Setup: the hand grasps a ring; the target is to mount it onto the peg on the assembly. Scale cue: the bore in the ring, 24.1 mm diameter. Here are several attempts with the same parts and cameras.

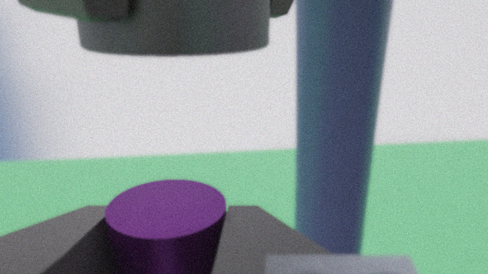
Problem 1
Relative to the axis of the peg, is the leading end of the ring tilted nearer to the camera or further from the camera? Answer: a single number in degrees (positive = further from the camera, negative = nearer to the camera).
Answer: -4.7
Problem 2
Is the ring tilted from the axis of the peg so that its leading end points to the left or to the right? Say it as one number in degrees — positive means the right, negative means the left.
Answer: -1.3
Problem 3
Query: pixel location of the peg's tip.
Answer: (166,205)
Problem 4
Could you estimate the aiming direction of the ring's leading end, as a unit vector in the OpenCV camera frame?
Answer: [-0.01, 0.90, 0.45]

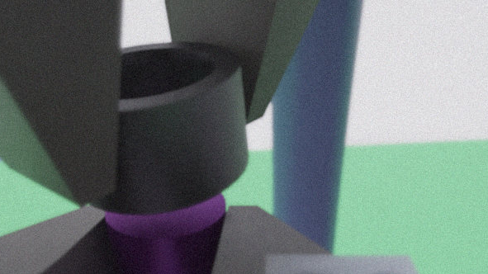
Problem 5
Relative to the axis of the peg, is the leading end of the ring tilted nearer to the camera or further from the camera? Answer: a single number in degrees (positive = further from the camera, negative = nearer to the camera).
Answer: 4.0
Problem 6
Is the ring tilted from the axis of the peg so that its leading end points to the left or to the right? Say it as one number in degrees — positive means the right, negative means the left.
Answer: 5.3
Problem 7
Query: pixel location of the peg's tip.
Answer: (166,205)
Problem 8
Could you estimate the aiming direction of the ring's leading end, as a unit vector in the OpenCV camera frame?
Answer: [0.07, 0.80, 0.59]

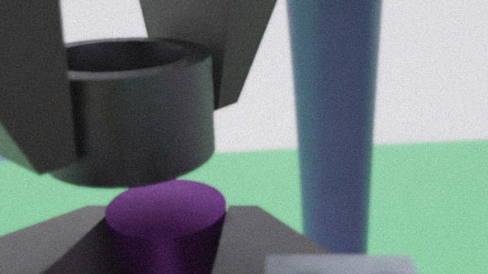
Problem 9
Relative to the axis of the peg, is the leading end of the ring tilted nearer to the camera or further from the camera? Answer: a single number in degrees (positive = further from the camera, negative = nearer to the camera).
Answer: 0.0
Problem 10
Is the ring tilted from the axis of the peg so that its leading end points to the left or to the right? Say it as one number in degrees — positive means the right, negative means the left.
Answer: 0.0
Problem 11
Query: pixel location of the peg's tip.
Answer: (166,205)
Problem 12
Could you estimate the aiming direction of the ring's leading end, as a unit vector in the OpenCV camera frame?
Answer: [0.00, 0.85, 0.52]
